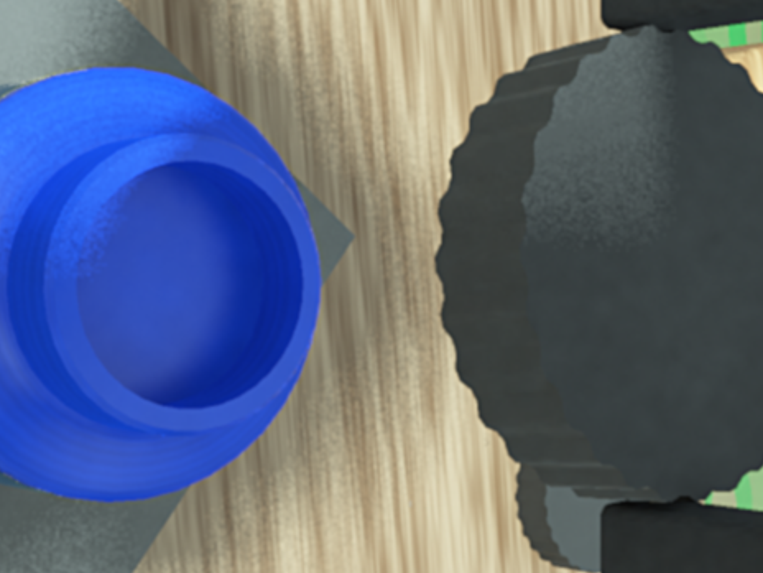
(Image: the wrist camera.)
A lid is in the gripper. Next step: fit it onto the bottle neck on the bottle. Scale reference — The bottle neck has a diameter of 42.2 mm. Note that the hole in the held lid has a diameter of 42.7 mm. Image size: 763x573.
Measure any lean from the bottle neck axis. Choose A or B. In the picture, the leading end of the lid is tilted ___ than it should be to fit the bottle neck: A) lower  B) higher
A
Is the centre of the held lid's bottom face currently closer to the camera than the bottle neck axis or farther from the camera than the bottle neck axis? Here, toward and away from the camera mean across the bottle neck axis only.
Farther
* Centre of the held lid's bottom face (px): [609, 270]
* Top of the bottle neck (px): [197, 284]
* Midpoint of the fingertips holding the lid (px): [625, 266]
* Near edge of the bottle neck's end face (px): [53, 285]
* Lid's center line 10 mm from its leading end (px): [682, 263]
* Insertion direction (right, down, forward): [-0.78, 0.00, 0.62]
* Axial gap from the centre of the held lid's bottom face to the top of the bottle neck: 76 mm
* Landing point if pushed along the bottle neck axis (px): [205, 272]
